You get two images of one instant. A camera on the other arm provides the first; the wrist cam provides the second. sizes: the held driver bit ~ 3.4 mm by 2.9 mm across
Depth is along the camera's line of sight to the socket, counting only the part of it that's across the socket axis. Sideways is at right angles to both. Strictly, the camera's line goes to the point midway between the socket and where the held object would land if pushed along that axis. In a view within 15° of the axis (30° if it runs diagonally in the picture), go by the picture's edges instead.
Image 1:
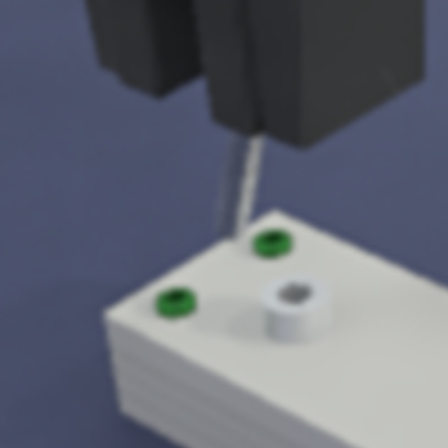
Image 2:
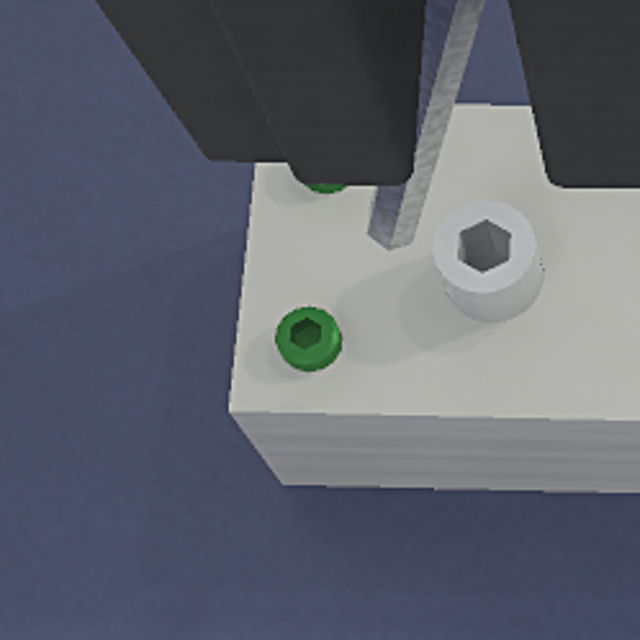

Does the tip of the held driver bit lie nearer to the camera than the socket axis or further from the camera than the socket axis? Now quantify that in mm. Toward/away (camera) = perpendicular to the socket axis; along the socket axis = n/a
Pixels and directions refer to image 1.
1 mm further
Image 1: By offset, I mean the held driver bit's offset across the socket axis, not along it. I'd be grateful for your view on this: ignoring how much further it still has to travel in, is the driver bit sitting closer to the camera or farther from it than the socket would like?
farther
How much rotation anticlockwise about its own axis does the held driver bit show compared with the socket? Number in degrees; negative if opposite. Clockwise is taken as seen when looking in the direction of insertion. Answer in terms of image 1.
1
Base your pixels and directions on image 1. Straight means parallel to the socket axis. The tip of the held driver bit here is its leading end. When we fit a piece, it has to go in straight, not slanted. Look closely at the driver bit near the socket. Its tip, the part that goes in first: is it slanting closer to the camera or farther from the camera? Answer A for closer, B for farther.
B
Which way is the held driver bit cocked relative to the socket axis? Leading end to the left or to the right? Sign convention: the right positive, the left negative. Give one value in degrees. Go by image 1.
-12
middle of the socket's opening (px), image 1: (295, 293)
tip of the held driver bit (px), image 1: (230, 230)
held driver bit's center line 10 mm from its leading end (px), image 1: (241, 164)
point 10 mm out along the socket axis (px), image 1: (285, 212)
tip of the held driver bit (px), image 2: (390, 228)
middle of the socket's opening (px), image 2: (484, 246)
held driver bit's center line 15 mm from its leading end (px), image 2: (425, 96)
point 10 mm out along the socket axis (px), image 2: (457, 160)
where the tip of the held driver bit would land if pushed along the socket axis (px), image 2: (416, 292)
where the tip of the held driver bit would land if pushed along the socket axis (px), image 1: (238, 295)
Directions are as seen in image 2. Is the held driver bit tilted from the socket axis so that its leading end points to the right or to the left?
left
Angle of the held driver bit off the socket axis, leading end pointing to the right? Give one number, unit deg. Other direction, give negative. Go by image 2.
-18
